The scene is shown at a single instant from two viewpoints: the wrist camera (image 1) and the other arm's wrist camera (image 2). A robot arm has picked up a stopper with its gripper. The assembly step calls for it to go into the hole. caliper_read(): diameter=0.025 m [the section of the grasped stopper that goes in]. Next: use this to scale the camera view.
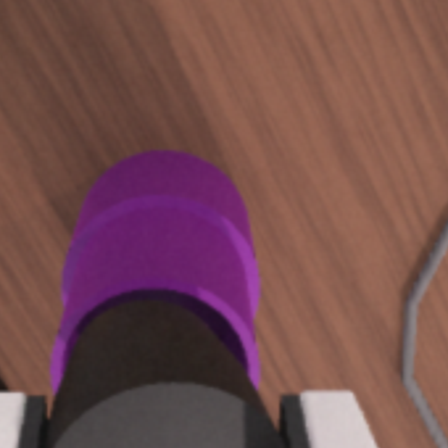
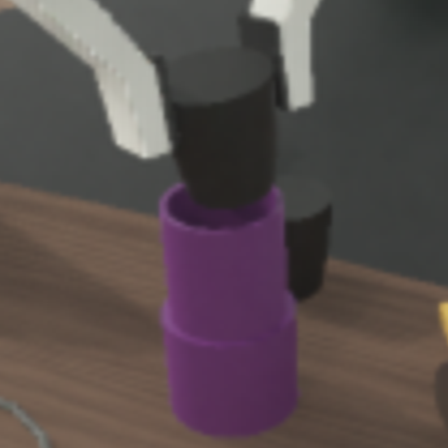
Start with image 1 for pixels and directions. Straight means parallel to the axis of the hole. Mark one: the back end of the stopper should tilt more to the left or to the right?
left

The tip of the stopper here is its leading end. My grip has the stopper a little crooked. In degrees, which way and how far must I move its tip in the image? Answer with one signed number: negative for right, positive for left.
-7°

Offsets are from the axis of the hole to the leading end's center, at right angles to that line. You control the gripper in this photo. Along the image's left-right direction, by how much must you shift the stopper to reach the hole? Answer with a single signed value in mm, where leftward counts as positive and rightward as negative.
-1.2 mm

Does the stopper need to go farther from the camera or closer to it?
Farther from the camera, by 3.5 mm.
